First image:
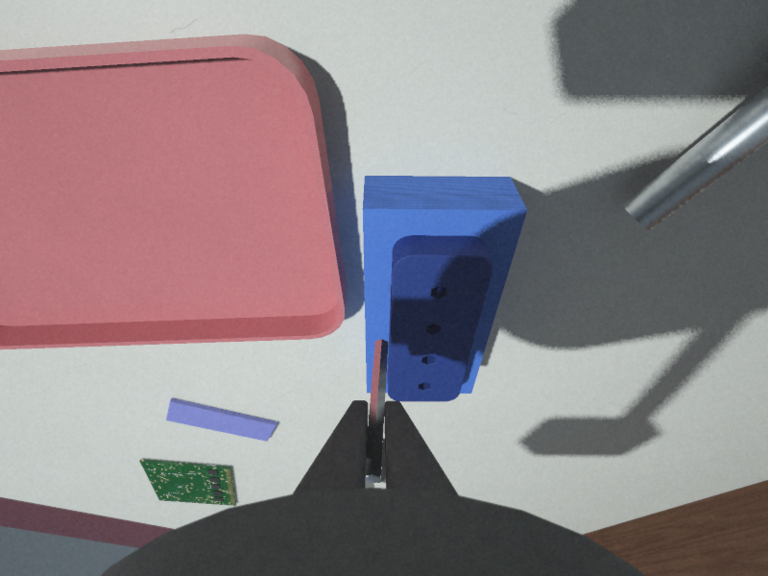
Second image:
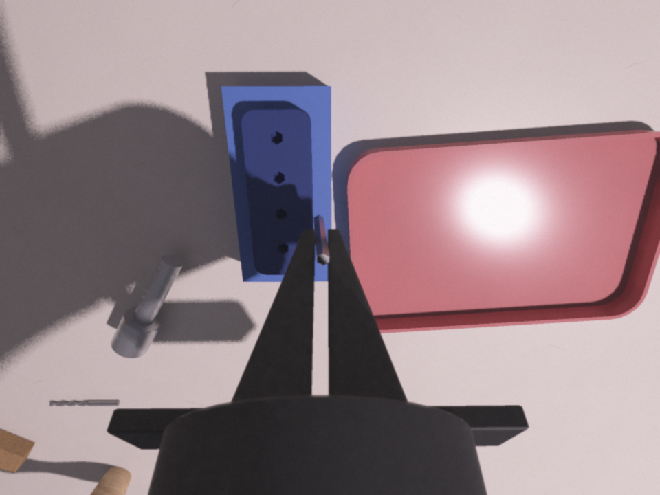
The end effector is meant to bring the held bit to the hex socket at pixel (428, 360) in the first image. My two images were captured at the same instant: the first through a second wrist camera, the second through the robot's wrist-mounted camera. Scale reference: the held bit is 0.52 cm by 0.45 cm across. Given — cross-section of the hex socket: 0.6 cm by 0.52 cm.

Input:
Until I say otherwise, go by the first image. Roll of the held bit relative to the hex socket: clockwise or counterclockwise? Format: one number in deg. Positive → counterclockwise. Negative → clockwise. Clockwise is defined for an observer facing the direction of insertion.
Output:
0

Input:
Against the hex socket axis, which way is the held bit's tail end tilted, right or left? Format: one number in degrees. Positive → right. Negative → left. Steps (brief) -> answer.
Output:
Tip at [381, 343]
30 mm back along its center line: [376, 422]
If it were straight, that would be at [382, 422]
The difference has a component of 5.8 px left
At about 3.38 px/mm, that's 5.8 / 3.38 = 1.7 mm
Its tail end leans asin(1.7 / 30) = 3° that way, so its tip points right
Final answer: -3

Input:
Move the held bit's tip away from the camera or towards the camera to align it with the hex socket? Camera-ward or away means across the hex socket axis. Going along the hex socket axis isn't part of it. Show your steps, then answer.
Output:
The first image: tip at [381, 343], hex socket at [428, 360]
The second image: tip at [318, 219], hex socket at [278, 177]
Let g be the gap along the axis, d the offset away from the first image's camera, and s the offset to the right in the first image
s ≈ -17.0 mm
In the first image it looks -7.4 mm out along the axis: 0.8 g + 0.6 d + 0.04 s = -7.4
In the second image it looks 6.5 mm out along the axis: 0.24 g - 0.75 d + 0.62 s = 6.5
Solving: g = 7.0 mm, d = -20.5 mm
Final answer: away
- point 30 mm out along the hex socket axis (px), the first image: [436, 431]
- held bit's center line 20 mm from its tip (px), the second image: [320, 234]
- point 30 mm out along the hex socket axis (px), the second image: [269, 192]
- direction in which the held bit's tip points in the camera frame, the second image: [-0.06, -0.38, 0.92]
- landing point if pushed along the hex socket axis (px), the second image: [318, 215]
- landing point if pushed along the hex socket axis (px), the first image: [381, 328]
